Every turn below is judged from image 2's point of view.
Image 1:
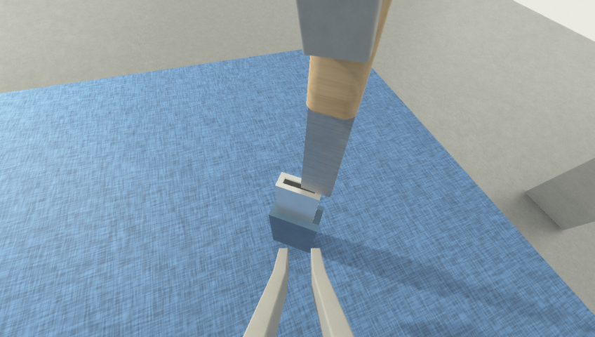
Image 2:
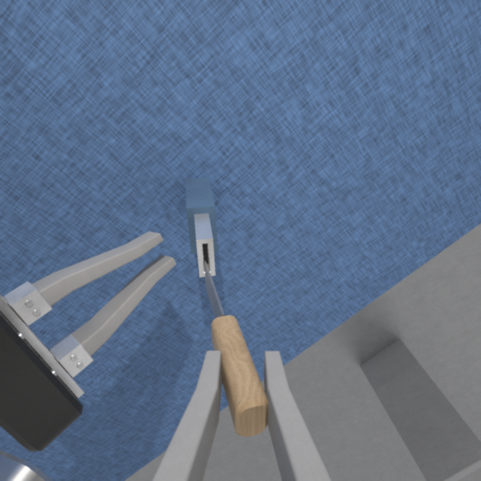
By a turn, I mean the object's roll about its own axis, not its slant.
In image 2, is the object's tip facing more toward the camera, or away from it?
Away
